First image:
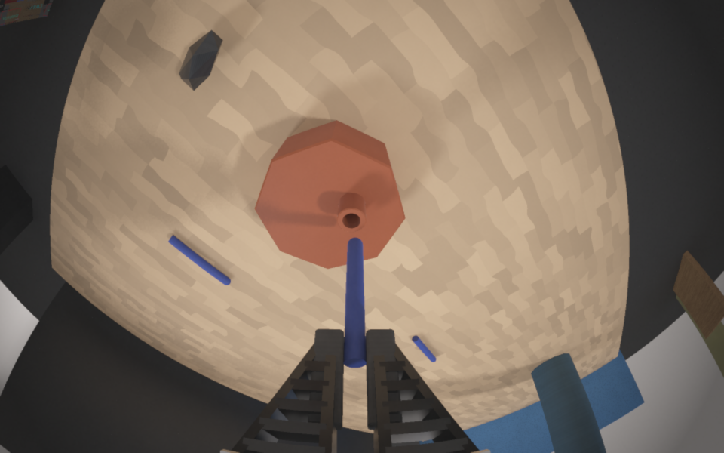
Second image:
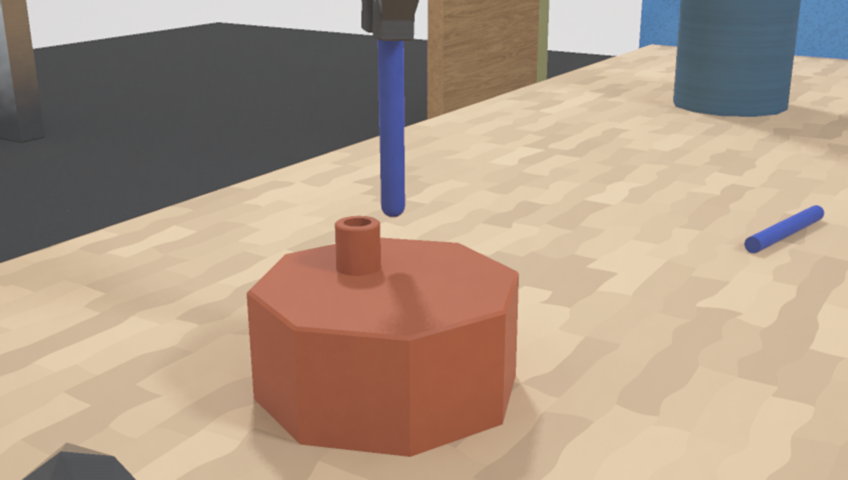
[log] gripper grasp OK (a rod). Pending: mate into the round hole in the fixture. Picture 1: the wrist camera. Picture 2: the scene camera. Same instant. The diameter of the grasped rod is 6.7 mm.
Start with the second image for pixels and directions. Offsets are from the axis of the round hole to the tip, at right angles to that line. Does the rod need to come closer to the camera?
Yes.

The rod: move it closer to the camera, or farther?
Closer

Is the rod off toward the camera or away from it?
away

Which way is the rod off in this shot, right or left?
It's off to the right.

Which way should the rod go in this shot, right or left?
It should go left.
